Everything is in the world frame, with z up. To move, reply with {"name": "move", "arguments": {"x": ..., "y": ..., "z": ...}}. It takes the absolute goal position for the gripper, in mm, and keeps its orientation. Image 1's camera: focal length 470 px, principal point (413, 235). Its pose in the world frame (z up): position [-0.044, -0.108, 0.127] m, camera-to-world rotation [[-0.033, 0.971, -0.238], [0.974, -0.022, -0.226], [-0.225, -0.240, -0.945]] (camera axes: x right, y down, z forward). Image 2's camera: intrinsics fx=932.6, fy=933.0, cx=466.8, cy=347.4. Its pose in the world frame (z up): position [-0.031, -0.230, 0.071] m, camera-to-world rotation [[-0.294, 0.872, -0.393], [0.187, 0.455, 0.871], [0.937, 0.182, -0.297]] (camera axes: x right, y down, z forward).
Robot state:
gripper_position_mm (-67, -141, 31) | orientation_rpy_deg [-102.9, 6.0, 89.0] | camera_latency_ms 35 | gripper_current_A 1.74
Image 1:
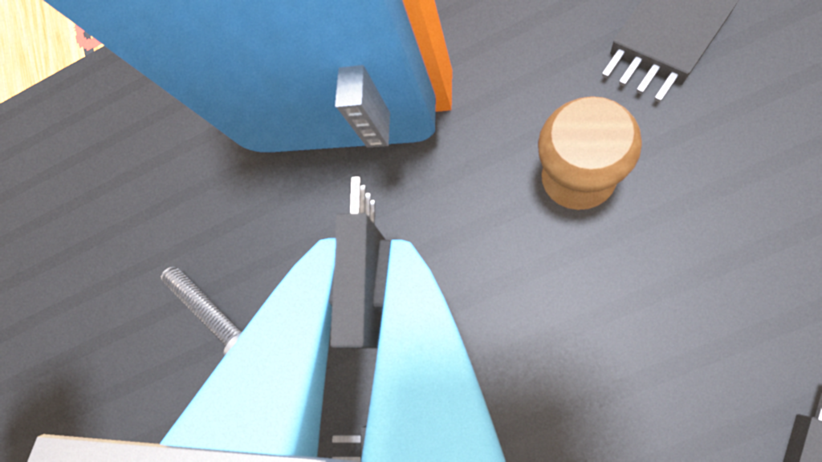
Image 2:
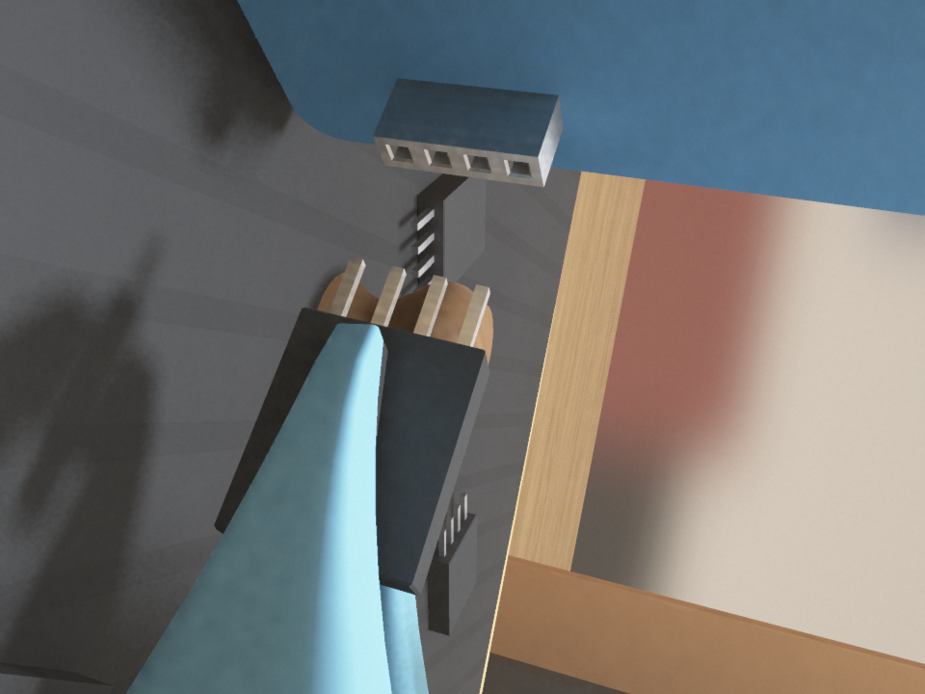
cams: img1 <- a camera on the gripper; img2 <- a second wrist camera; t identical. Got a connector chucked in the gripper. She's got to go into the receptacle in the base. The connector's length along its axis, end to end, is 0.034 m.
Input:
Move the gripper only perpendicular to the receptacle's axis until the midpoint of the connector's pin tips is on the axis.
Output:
{"name": "move", "arguments": {"x": -67, "y": -142, "z": 31}}
